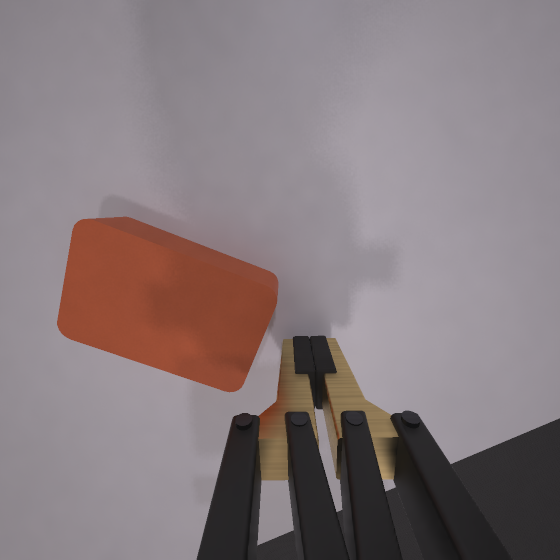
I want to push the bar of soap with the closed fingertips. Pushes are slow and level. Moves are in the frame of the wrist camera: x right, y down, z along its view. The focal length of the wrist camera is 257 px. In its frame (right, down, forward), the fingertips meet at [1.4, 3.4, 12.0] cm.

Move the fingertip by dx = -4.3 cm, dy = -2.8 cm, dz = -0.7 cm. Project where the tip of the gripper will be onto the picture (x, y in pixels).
[212, 293]

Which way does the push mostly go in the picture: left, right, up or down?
left

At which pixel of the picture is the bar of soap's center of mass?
[176, 303]

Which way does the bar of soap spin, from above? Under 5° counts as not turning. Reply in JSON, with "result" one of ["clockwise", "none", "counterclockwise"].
{"result": "counterclockwise"}
